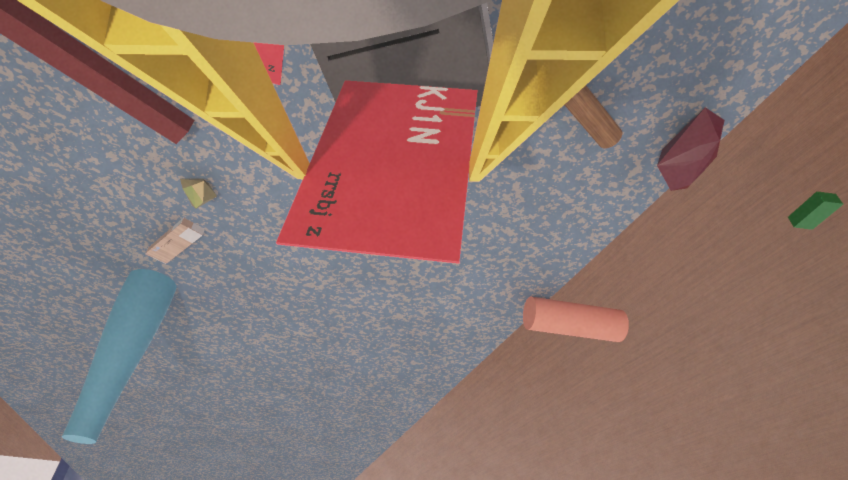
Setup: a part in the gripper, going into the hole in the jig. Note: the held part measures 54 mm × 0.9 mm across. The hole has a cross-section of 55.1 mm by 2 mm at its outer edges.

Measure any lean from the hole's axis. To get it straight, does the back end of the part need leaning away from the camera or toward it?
Toward the camera

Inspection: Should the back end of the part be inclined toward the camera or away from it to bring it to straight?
The back end should be inclined 7° toward the camera.

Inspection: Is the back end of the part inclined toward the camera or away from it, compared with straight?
The back end is inclined 7° away from the camera.

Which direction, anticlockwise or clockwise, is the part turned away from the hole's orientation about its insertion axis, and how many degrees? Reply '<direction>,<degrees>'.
clockwise,15

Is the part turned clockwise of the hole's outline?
Yes.

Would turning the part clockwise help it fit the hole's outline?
No.

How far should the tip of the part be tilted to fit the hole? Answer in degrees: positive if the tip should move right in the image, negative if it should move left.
-2°

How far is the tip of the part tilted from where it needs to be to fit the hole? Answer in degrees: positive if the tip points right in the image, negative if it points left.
+2°

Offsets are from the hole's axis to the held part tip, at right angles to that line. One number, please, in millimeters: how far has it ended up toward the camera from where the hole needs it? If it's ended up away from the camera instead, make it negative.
+5 mm

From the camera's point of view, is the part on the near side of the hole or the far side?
The near side.

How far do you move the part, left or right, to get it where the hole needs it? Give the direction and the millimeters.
16 mm left

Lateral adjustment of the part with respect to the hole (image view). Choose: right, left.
Left

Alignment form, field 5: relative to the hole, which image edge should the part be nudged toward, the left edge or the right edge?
Left edge
